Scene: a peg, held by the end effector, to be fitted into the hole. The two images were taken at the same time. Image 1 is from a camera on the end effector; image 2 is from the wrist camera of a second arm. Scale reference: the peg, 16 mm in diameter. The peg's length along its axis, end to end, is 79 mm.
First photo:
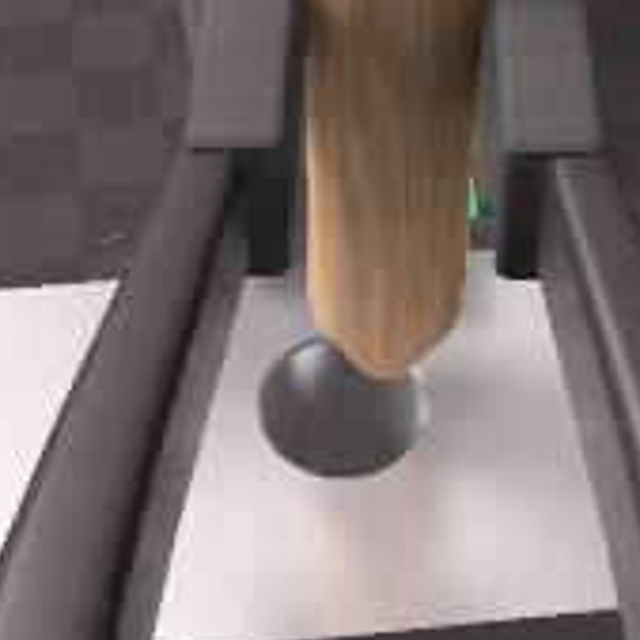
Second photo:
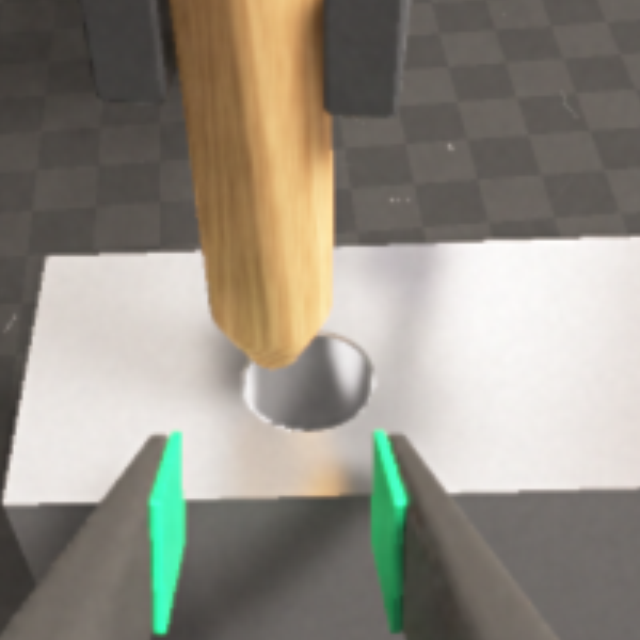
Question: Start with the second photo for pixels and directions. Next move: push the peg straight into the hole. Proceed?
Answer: No. Move the peg 4.5 mm right. Then guide it straight in.
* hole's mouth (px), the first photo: (343, 403)
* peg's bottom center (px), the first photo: (384, 354)
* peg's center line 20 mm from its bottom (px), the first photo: (388, 226)
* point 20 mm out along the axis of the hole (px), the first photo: (343, 282)
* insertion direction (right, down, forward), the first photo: [0.00, 0.80, 0.60]
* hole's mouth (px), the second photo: (308, 378)
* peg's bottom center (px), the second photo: (273, 350)
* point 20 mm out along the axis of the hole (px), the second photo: (305, 277)
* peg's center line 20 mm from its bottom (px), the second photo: (266, 241)
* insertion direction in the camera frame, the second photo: [0.04, 0.62, 0.78]
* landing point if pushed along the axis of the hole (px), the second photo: (276, 383)
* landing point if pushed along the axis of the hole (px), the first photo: (383, 394)
